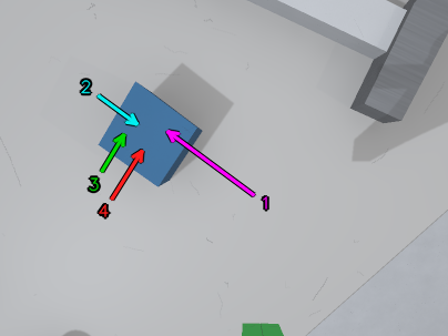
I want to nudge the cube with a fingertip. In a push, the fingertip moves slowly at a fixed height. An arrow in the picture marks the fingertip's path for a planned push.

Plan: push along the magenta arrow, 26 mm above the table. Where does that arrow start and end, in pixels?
From (253, 194) to (168, 132)

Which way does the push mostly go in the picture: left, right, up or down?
left

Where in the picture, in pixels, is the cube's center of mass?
(154, 137)

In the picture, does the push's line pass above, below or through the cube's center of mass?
Above it

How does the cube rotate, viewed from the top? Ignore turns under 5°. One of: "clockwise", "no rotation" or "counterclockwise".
counterclockwise
